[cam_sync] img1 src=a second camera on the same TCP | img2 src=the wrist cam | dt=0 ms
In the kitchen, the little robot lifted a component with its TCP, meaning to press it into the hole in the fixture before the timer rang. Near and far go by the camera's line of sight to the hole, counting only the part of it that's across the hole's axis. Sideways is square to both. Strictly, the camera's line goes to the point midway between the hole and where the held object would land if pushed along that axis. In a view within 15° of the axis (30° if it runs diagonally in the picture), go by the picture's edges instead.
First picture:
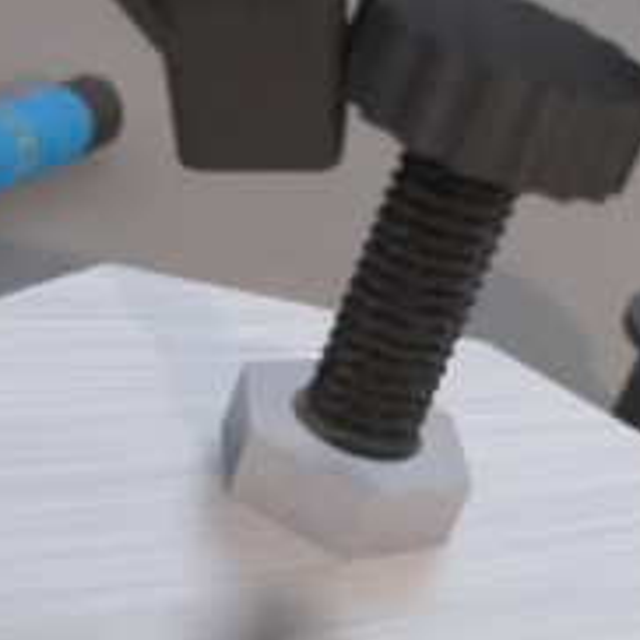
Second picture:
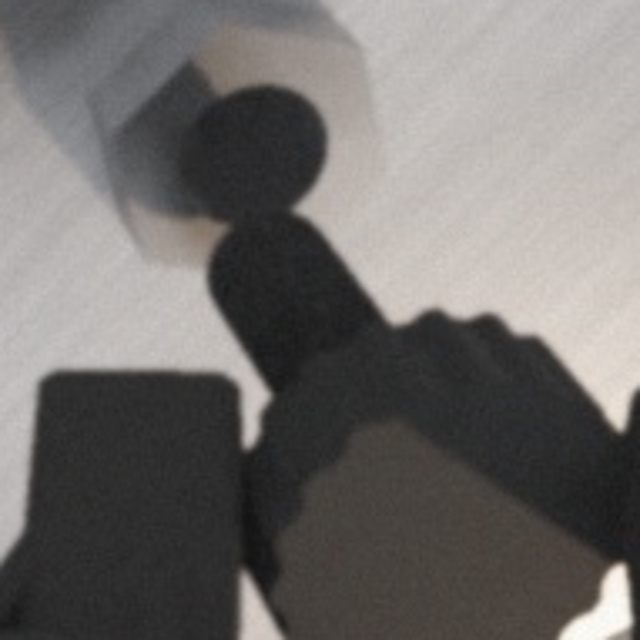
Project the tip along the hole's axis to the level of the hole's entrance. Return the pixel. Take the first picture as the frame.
[344, 458]

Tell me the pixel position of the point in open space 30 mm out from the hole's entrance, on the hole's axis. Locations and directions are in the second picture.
[464, 440]

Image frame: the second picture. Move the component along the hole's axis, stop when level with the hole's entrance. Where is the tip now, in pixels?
[247, 238]

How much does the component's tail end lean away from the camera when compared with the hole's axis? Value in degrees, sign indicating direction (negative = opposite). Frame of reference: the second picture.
0

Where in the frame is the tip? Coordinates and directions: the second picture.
[265, 265]

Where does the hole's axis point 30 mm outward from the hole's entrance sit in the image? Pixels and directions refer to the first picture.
[518, 25]

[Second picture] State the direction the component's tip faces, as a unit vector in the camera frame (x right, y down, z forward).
[-0.27, -0.42, 0.87]

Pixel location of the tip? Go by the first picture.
[360, 418]

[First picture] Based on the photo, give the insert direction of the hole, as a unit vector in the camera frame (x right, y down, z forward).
[-0.37, 0.87, 0.33]

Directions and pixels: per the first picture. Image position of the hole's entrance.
[356, 422]

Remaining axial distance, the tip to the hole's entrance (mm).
3 mm

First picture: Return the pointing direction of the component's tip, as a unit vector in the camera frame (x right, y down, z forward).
[-0.37, 0.87, 0.33]

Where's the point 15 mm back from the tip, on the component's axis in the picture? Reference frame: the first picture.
[442, 217]

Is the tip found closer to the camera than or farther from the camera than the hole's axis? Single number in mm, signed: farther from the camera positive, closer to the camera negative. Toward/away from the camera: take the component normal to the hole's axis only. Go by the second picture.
5

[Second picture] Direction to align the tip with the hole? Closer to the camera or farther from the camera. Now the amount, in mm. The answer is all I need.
5 mm closer

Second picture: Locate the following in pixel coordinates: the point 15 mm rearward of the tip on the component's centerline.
[360, 403]

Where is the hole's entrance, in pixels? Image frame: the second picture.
[254, 156]

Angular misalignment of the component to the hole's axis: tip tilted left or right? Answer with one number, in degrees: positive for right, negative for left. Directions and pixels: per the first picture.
0
